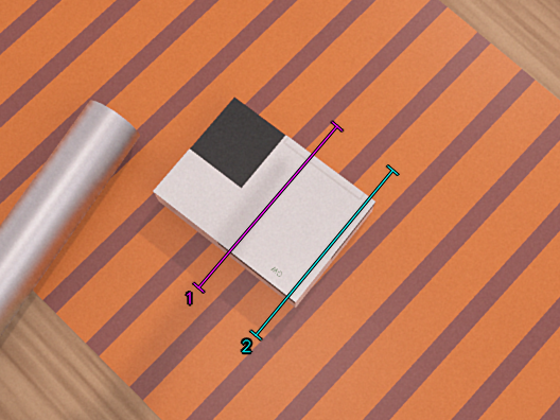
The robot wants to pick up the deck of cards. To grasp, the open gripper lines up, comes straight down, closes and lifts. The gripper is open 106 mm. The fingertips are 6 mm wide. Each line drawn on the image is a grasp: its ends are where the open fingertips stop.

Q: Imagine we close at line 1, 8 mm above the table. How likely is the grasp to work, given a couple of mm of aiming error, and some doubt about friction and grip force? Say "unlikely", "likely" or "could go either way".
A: likely
